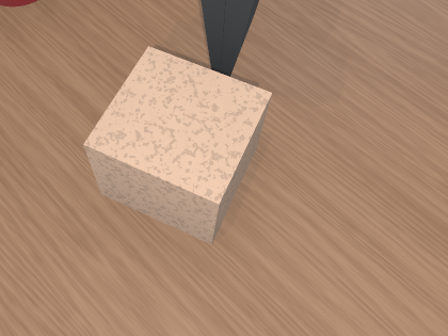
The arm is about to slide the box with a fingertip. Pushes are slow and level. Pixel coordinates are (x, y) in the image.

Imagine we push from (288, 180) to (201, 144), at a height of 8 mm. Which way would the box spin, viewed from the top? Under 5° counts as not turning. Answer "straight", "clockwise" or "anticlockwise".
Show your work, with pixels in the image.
In the image, it goes mostly left.
The center of mass is at (180, 147). Projected to the push's height, it's at (180, 164).
The push's line passes above the center of mass.
Pushing left, above the center of mass, turns it counterclockwise.
Answer: anticlockwise
